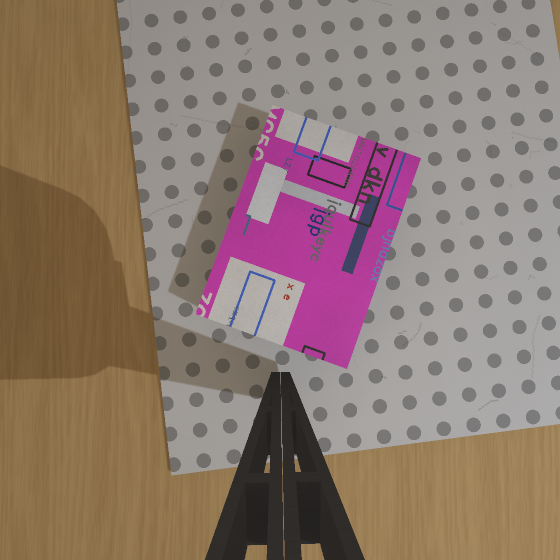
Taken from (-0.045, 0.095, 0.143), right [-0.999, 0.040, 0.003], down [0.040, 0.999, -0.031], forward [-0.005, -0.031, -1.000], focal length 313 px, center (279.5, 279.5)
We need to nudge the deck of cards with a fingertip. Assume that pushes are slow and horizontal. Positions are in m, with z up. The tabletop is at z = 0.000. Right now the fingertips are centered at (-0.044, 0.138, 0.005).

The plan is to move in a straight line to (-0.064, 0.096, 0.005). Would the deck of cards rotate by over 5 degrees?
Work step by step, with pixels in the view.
The push goes from (280, 388) to (322, 290).
In the view, it goes mostly up.
The center of mass is at (307, 239).
The push's line passes right of the center of mass.
Pushing up, right of the center of mass, turns it counterclockwise.
Answer: Yes
